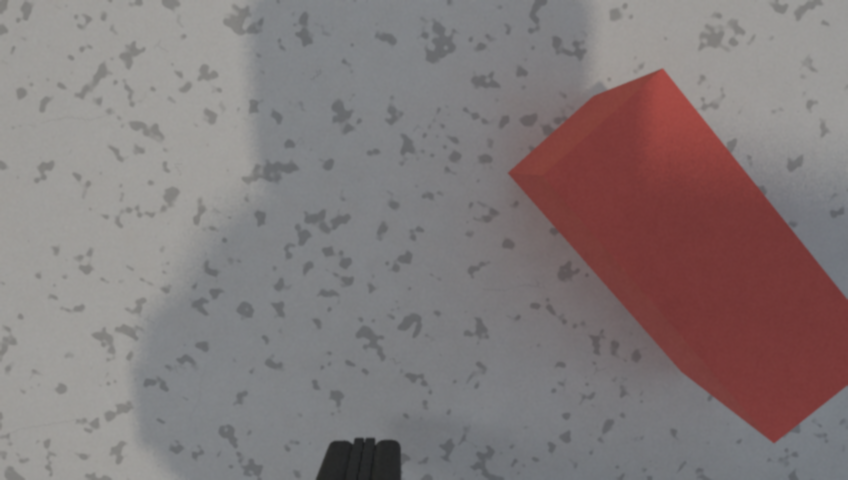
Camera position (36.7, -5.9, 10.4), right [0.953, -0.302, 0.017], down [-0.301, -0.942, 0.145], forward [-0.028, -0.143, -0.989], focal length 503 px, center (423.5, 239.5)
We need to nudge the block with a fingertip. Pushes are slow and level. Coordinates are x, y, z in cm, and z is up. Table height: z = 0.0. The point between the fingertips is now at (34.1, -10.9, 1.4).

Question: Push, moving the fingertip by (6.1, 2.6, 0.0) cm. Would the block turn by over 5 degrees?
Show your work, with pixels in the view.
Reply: The push goes from (365, 461) to (637, 237).
In the view, it goes mostly right.
The center of mass is at (674, 251).
The push's line passes above the center of mass.
Pushing right, above the center of mass, turns it clockwise.
Answer: Yes

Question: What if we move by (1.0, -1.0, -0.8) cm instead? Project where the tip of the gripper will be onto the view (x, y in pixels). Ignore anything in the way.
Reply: (430, 468)

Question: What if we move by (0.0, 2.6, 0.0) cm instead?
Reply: (320, 337)
